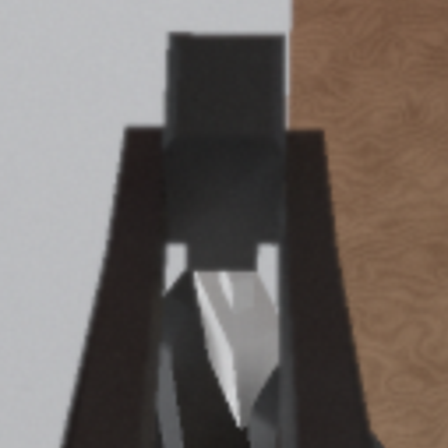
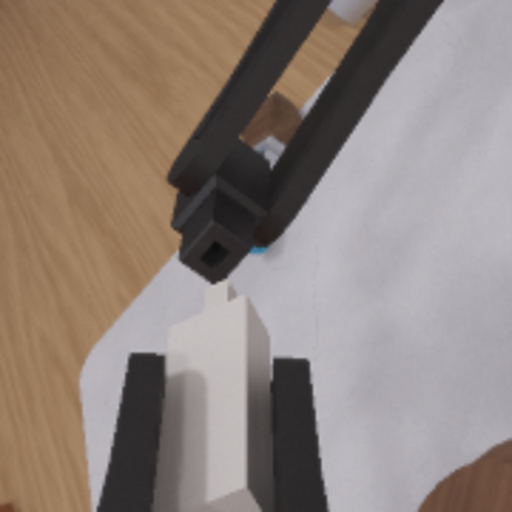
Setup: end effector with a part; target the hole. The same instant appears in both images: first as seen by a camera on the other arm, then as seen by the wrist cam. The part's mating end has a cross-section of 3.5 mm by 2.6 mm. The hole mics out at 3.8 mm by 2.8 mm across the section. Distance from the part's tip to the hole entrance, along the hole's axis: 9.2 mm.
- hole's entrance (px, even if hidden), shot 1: [222, 234]
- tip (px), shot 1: [235, 266]
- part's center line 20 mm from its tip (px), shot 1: [240, 320]
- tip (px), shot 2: [221, 290]
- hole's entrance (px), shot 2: [215, 255]
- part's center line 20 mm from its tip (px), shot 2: [218, 372]
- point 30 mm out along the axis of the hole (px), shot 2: [201, 365]
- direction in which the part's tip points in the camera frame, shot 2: [-0.02, -0.39, 0.92]
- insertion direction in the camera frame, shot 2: [0.01, -0.36, 0.93]
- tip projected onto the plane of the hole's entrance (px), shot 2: [224, 260]
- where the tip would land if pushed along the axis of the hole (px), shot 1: [236, 236]
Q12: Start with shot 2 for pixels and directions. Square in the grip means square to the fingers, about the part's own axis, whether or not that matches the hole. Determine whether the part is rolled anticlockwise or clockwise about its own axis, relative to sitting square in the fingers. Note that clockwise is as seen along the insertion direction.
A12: anticlockwise
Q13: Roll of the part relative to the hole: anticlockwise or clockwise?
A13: clockwise
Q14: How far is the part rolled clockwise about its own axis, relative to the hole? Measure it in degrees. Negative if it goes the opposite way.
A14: 25
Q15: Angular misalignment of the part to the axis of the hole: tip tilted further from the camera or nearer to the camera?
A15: nearer
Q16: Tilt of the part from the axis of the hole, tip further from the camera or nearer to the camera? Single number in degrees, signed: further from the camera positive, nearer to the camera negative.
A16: -2
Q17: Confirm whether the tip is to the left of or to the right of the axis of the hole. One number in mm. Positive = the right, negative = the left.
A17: 1.4
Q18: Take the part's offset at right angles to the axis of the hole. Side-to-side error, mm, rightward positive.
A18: 1.4 mm
